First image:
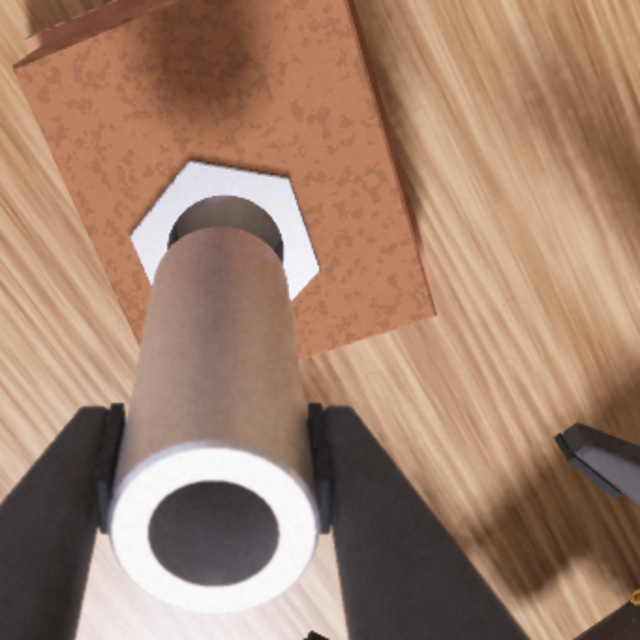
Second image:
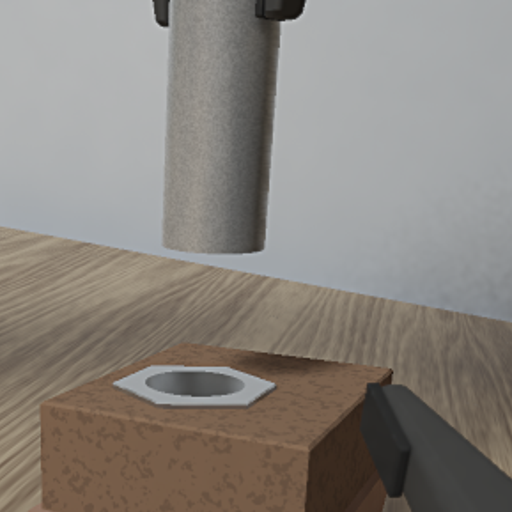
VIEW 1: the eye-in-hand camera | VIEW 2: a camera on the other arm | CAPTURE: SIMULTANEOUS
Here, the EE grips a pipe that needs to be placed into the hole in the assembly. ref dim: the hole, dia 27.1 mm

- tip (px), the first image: [220, 293]
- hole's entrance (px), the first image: [225, 253]
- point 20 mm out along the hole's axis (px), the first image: [221, 284]
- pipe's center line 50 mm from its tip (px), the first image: [216, 420]
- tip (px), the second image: [212, 246]
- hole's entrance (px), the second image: [195, 383]
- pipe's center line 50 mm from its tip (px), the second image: [224, 35]
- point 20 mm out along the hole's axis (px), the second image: [197, 309]
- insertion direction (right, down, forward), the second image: [-0.02, 0.95, 0.30]
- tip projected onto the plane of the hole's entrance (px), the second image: [206, 380]
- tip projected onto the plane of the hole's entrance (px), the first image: [227, 235]
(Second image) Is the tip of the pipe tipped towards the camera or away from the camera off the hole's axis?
away
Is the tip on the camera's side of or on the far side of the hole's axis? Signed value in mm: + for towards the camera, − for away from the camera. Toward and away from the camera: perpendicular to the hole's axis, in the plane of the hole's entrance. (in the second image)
-3
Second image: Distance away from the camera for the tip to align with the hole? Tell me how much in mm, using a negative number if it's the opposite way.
-3
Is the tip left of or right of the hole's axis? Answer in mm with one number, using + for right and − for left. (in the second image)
3
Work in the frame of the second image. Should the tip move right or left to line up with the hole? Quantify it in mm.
left, 3 mm
